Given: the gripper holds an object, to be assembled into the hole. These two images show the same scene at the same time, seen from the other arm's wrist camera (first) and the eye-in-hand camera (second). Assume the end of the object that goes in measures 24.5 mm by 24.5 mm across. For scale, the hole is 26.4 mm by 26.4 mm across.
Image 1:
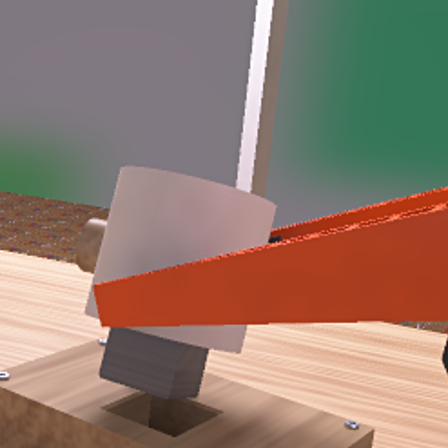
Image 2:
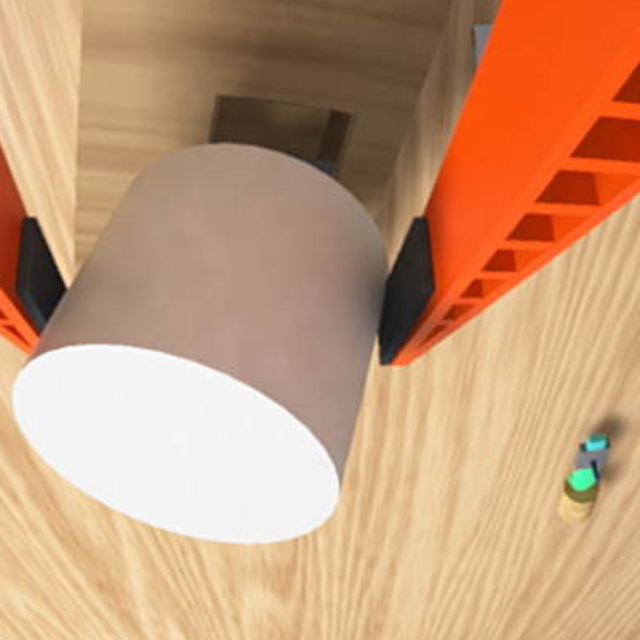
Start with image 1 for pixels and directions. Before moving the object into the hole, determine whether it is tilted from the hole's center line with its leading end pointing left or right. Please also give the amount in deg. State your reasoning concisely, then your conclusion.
Leading end at (148, 388)
50 mm back along its center line: (186, 234)
If it were straight, that would be at (163, 233)
The difference has a component of 22.8 px right
At about 3.21 px/mm, that's 22.8 / 3.21 = 7.1 mm
Its rear end leans asin(7.1 / 50) = 8° that way, so its leading end points left
Answer: 8° left
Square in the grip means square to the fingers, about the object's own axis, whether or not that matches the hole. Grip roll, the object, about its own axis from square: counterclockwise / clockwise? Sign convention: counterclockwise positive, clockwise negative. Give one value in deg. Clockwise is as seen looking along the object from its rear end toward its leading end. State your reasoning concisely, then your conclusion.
Across its leading end, its midline runs from (116, 378) to (181, 398)
Square in the fingers, that would run from (116, 378) to (181, 398)
So it's rolled about 0°
Answer: 0
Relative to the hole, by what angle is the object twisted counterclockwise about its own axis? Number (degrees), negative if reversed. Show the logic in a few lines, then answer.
Across its leading end, its midline runs from (116, 378) to (181, 398)
Matched to the hole, that would run from (119, 378) to (179, 398)
So it's rolled about 8° counterclockwise
Answer: 8
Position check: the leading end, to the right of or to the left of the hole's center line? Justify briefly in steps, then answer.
Leading end at (148, 388), hole at (162, 409)
Gap along the axis ≈ 5.6 mm
Pushed straight in, it lands at (146, 404)
Its miss has a component of 16.1 px left
Scale that way ≈ 3.18 px/mm
Offset = 16.1 / 3.18 = 5.1 mm
Answer: left
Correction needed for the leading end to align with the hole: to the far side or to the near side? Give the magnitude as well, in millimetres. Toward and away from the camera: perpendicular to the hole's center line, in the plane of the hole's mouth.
2.6 mm to the near side
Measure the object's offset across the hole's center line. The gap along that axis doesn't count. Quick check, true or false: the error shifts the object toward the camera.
False
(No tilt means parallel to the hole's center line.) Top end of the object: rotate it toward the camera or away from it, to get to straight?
Toward
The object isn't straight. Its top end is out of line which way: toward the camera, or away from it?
away
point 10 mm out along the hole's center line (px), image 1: (165, 379)
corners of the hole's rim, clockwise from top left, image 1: (103, 408), (152, 387), (220, 411), (173, 435)
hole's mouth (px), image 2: (274, 158)
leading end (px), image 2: (273, 197)
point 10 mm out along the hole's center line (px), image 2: (277, 189)
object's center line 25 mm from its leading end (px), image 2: (240, 279)
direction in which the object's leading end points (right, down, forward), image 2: [0.28, -0.73, 0.62]
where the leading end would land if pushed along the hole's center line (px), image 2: (272, 180)
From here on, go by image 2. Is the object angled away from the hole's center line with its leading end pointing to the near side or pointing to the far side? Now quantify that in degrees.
3° to the far side
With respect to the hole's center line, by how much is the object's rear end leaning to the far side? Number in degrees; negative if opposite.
-3
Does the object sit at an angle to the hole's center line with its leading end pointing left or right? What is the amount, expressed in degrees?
16° right
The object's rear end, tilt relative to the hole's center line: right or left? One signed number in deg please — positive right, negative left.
-16
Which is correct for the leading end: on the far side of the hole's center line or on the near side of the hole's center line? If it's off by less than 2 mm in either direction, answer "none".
far side
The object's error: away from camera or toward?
Away from the camera.
